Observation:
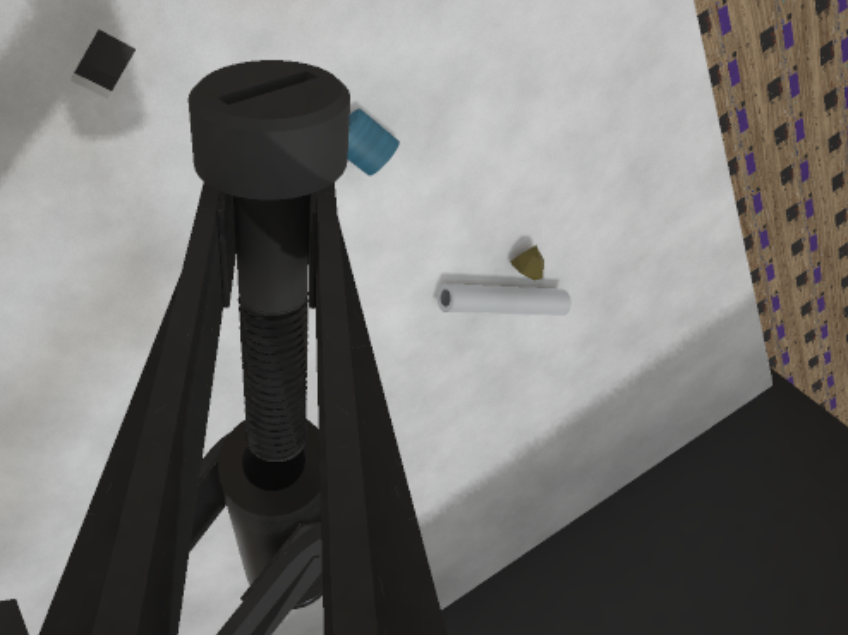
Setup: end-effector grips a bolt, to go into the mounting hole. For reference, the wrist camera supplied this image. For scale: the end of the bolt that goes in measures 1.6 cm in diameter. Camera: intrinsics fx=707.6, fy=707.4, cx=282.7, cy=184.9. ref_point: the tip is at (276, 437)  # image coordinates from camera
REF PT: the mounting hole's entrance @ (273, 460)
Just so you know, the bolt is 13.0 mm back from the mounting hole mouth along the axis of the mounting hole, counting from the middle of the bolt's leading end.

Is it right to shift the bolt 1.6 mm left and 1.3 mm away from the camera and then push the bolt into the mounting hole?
No. Swing the bolt's back end 5.2° left and 7.7° towards the camera, pivoting on its tip. Then make that move, and slide it straight in.
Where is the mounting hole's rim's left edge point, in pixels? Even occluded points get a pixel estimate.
(242, 466)
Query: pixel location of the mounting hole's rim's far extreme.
(269, 432)
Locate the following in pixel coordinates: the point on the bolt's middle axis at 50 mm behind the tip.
(273, 288)
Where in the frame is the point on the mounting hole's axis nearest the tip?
(269, 434)
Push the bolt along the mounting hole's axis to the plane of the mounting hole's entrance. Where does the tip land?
(280, 463)
